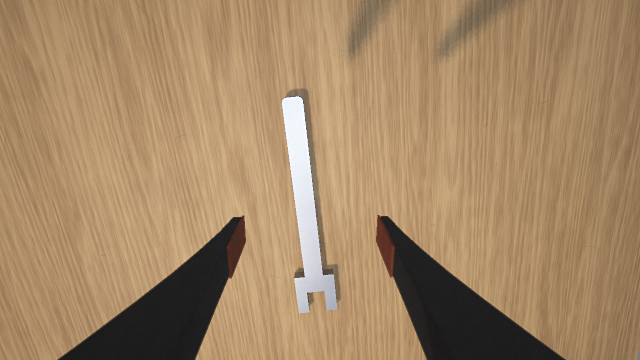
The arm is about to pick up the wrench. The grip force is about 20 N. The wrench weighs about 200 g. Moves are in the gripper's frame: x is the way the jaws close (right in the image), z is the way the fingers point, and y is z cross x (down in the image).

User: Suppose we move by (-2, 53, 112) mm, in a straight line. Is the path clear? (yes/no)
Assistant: yes
